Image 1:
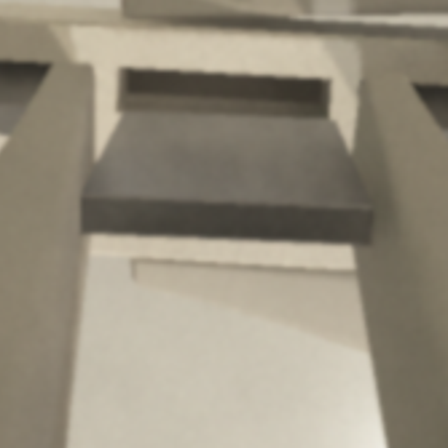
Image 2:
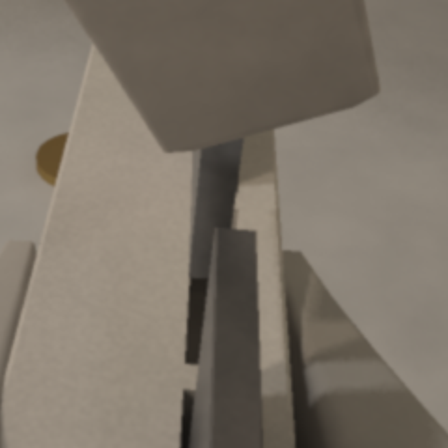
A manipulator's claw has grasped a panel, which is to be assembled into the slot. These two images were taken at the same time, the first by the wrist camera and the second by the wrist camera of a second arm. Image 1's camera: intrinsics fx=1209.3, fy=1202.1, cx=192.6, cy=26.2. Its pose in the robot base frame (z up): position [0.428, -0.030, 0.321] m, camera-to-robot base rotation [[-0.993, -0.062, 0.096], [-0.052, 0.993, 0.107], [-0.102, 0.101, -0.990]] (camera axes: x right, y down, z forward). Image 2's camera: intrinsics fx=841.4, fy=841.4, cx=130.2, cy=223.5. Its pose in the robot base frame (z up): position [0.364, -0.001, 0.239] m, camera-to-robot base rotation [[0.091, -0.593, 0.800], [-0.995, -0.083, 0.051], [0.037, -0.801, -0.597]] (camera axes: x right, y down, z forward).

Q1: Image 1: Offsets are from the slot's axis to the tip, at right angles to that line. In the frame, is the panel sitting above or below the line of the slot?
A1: Below
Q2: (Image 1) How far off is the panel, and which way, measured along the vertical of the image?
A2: 1.9 mm toward the bottom
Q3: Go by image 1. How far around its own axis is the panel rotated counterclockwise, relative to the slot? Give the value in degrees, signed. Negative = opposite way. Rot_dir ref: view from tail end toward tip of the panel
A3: 1
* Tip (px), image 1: x=228, y=129
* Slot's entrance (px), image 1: x=223, y=95
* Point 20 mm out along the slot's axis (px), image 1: x=221, y=127
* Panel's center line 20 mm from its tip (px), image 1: x=227, y=170
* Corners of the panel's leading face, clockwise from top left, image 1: x=123, y=110, x=335, y=119, x=334, y=149, x=122, y=140
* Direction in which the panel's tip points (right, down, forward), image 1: [0.04, -0.11, 0.99]
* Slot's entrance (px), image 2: x=214, y=279
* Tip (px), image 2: x=207, y=201
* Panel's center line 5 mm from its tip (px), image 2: x=211, y=163
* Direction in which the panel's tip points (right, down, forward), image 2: [-0.03, 0.76, 0.65]
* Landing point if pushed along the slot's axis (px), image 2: x=198, y=282
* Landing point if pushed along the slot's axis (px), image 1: x=229, y=110
